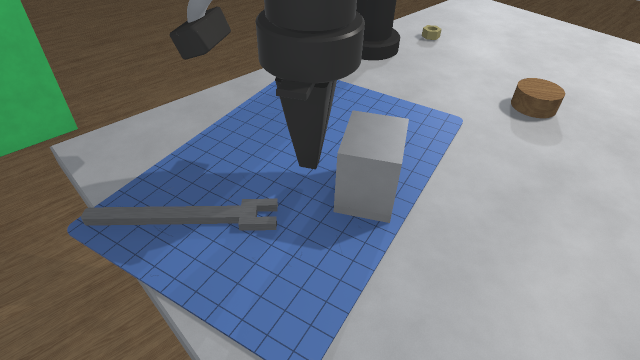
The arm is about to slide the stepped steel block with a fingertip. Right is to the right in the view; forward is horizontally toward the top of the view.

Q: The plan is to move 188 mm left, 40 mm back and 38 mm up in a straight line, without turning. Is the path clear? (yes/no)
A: yes
